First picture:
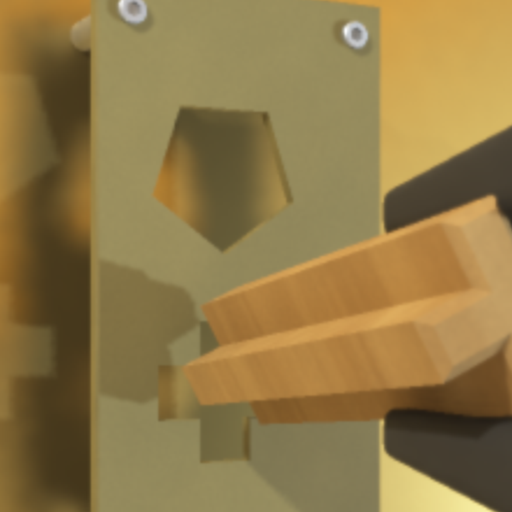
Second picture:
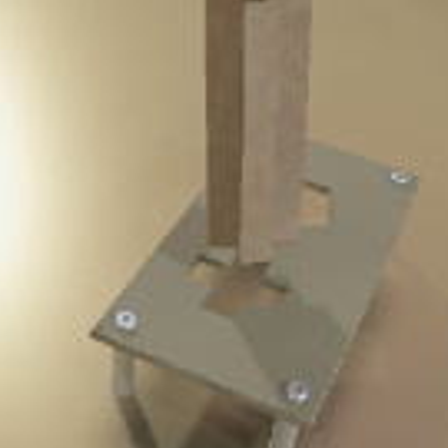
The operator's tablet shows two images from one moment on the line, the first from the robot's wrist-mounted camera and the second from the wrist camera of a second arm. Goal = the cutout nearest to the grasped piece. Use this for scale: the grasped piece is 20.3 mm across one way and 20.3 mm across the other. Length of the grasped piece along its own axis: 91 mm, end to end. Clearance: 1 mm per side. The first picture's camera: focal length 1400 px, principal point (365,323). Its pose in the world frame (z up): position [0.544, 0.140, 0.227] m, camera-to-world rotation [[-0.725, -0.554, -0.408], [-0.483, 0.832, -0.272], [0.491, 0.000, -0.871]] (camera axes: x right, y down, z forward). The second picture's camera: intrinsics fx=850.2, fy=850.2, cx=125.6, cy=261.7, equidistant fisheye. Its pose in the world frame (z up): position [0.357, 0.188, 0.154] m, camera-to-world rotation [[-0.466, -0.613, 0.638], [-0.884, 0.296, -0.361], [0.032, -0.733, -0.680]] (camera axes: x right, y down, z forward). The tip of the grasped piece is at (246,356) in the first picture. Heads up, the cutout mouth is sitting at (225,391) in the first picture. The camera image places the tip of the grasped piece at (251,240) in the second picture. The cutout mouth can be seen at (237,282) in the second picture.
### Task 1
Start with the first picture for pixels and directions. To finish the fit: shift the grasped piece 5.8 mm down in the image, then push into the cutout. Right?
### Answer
No. Swing the grasped piece's tail end 4 degrees down in the image and 8 degrees farther from the camera, pivoting on its leading end. Roll it 26 degrees clockwise, as seen from its tail end. Then make that move, and push it straight in.
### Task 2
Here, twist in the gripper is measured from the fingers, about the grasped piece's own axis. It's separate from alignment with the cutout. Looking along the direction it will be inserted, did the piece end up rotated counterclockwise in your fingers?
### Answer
Yes
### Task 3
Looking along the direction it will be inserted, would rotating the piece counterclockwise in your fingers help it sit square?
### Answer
No
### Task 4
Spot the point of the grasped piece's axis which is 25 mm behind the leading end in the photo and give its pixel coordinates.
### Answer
(297,346)
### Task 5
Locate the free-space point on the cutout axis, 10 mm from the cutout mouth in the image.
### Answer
(251,394)
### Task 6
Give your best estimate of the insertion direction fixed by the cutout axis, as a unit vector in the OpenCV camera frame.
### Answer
[-0.49, 0.00, 0.87]
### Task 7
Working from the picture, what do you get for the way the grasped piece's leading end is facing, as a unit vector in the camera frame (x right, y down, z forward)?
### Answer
[-0.36, 0.08, 0.93]
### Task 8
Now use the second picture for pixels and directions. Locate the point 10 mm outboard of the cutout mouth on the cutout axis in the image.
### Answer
(242,249)
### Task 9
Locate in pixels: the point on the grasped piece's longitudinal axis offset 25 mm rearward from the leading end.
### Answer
(254,140)
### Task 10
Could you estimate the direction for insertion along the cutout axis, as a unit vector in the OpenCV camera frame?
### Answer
[-0.03, 0.73, 0.68]
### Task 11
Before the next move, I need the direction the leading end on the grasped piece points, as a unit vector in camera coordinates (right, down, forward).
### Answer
[0.05, 0.82, 0.57]
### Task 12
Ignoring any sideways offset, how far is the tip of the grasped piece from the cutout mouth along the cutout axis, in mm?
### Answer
8.0 mm
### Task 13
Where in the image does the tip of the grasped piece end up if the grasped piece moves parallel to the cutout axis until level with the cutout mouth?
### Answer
(247,267)
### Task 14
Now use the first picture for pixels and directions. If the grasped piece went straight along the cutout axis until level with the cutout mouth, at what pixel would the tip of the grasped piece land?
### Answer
(225,355)
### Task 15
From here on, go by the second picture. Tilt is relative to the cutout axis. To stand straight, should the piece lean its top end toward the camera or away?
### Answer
toward
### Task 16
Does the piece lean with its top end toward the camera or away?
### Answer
away
